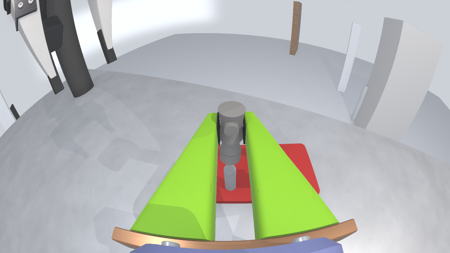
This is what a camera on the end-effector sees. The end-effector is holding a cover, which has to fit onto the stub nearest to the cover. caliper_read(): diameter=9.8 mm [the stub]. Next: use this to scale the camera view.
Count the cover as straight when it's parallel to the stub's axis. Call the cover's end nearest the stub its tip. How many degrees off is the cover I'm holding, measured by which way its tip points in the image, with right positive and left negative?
-3°

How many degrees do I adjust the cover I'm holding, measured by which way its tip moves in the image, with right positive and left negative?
3°

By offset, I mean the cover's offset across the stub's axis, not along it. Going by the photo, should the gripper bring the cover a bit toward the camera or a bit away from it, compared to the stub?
A bit toward the camera, 3 mm.

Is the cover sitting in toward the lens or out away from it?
out

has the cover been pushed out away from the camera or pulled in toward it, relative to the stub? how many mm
pushed out away from the camera, 3 mm
